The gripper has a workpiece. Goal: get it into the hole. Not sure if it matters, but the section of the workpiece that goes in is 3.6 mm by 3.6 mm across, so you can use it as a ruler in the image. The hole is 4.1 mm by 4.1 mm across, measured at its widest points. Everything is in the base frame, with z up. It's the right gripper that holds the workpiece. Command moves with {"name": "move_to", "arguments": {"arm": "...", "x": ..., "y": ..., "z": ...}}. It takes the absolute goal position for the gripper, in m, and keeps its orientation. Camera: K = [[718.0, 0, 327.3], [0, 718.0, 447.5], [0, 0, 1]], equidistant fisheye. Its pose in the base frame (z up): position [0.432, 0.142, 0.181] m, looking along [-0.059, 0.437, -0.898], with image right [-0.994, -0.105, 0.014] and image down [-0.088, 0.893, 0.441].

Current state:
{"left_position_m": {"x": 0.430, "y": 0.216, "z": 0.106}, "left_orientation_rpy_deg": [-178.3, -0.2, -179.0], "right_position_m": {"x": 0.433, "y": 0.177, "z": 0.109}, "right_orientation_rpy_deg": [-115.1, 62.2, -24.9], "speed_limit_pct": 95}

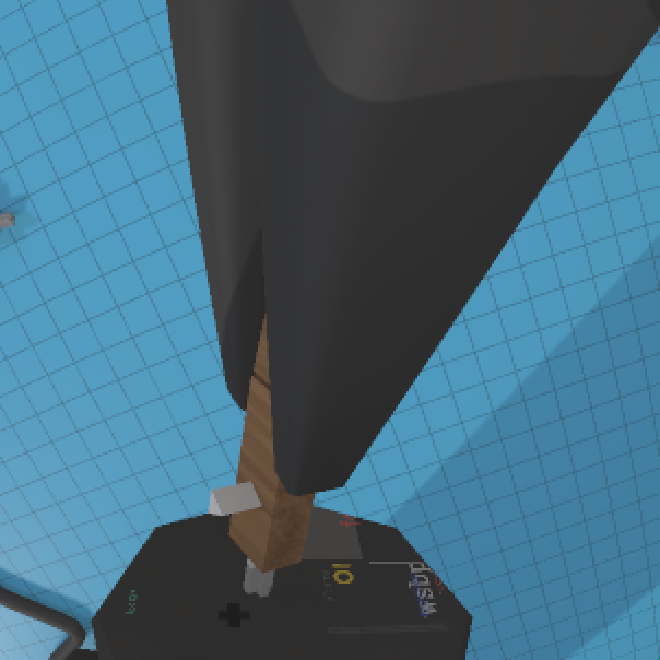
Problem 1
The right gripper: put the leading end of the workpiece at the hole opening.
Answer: {"name": "move_to", "arguments": {"arm": "right", "x": 0.436, "y": 0.182, "z": 0.109}}
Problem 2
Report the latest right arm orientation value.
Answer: [-115.1, 62.2, -24.9]
